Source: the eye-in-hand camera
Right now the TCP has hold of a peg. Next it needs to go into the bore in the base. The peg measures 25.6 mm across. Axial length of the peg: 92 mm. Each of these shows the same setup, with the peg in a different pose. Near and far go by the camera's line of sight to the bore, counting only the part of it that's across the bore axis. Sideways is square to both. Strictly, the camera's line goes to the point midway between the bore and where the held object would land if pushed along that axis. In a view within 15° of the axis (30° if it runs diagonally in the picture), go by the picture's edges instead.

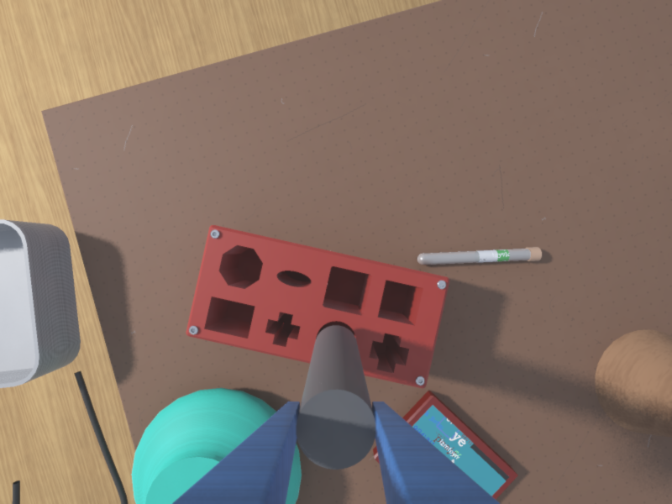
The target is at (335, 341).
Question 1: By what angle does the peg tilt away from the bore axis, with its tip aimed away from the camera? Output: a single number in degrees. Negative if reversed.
0
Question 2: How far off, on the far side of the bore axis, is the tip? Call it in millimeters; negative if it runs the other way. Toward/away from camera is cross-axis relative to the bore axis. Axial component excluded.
0

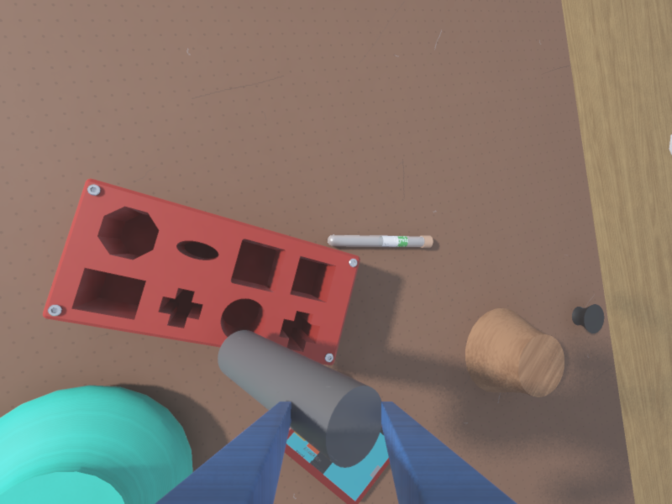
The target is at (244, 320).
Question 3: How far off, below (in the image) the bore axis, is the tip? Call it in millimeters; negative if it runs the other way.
15

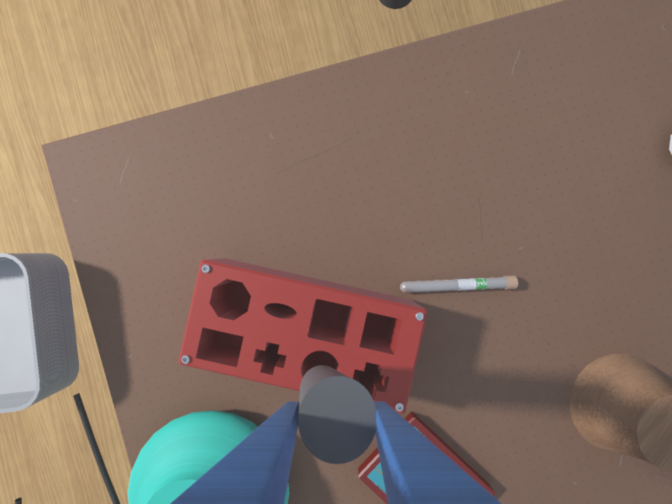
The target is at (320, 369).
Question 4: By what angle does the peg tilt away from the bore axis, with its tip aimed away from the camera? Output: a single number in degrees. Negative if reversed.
18
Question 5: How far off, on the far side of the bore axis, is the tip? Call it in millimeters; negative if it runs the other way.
0

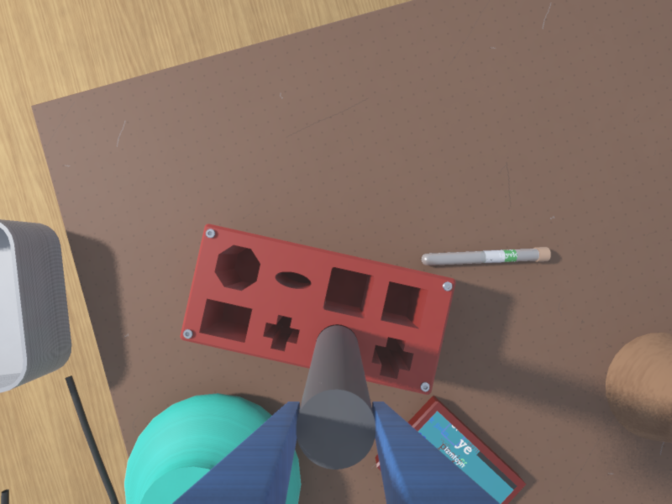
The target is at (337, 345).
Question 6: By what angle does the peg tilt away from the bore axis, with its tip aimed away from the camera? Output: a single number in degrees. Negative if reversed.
0
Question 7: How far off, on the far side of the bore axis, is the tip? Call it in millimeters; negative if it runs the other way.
0

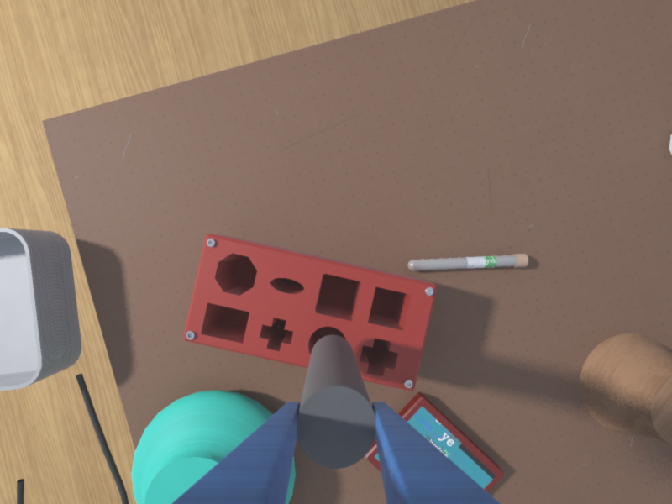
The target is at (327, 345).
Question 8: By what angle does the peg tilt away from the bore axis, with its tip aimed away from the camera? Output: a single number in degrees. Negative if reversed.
5
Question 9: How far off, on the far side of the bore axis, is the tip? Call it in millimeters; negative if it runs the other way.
0

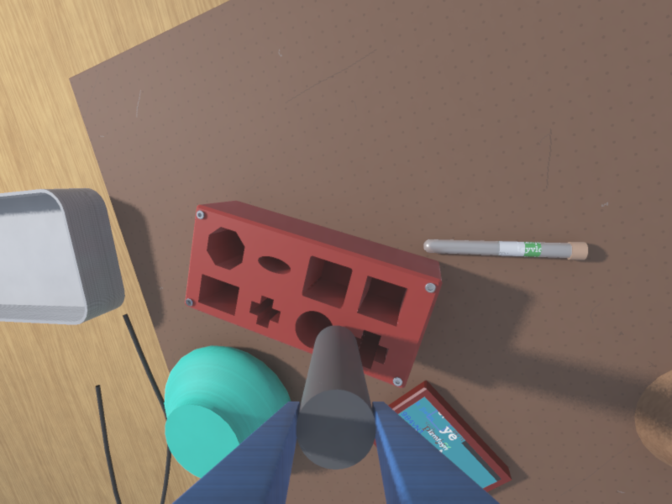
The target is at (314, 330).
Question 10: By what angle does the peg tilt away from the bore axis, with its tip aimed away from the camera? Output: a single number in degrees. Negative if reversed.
19

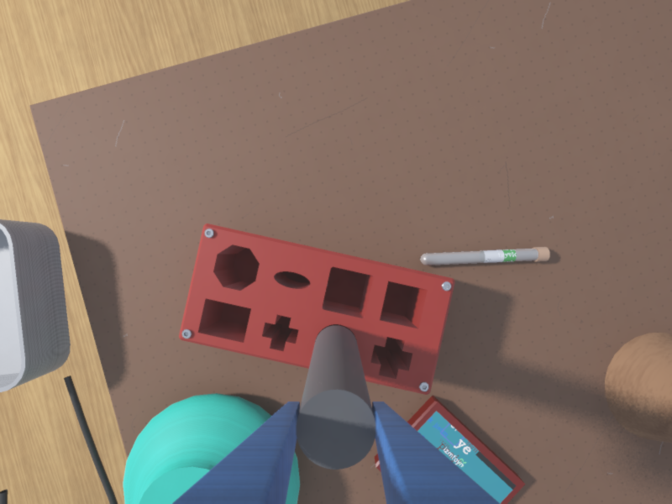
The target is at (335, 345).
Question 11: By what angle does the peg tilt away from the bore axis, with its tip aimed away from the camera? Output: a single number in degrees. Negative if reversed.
0
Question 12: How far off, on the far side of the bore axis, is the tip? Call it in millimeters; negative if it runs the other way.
0

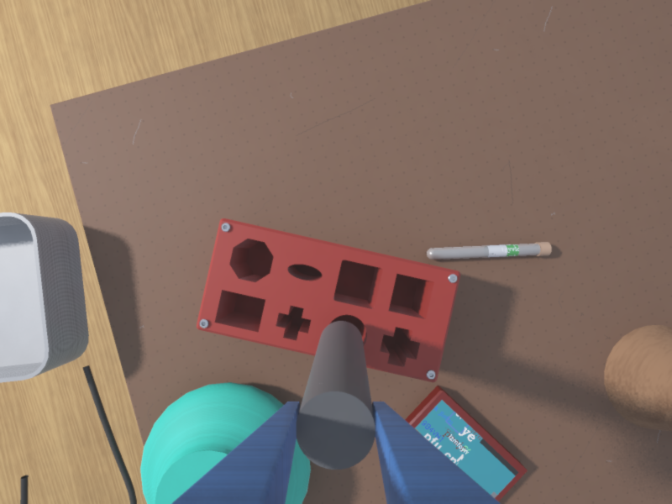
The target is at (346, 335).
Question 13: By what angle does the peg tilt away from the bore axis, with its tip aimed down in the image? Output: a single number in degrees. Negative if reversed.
-2
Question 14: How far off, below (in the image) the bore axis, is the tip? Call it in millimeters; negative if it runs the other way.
1
